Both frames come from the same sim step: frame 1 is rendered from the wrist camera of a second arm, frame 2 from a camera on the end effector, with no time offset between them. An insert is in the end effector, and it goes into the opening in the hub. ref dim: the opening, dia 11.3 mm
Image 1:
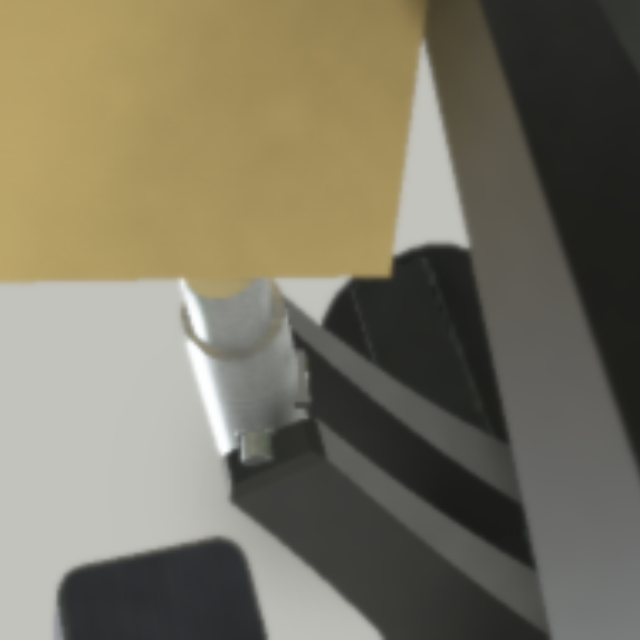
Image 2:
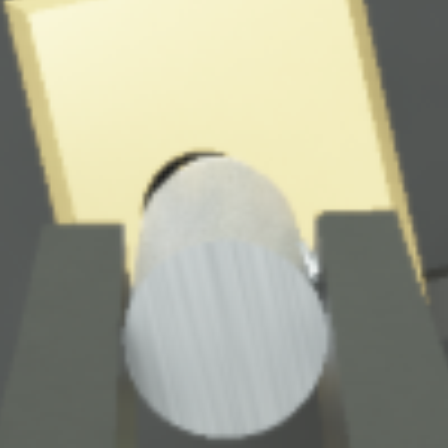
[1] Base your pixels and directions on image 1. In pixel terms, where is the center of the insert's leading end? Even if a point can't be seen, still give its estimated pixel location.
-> (219, 259)

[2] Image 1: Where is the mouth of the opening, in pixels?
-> (223, 125)

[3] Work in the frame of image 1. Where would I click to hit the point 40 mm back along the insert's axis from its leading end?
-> (260, 417)

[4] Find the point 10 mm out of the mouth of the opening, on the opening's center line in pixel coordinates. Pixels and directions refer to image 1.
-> (222, 189)

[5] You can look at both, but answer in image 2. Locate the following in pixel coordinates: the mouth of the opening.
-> (203, 212)

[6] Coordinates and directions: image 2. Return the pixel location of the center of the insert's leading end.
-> (217, 214)

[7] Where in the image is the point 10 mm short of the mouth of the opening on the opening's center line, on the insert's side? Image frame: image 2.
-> (211, 212)

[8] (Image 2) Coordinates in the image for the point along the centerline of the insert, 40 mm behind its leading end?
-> (224, 326)

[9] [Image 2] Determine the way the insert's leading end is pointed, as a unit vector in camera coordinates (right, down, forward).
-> [-0.04, -0.25, 0.97]

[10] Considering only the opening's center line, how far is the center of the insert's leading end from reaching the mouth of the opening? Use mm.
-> 23 mm

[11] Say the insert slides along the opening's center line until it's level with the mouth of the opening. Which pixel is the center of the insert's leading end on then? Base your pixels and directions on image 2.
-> (198, 212)

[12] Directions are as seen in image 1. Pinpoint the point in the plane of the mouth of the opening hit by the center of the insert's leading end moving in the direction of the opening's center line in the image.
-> (222, 122)

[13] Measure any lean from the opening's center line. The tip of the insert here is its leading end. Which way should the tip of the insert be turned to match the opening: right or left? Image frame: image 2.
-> Left

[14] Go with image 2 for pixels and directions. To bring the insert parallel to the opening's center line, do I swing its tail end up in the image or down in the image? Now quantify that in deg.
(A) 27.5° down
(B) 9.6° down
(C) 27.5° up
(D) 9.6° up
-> D

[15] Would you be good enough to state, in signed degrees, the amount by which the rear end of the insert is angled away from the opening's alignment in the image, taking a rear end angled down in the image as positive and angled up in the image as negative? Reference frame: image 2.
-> +9.6°
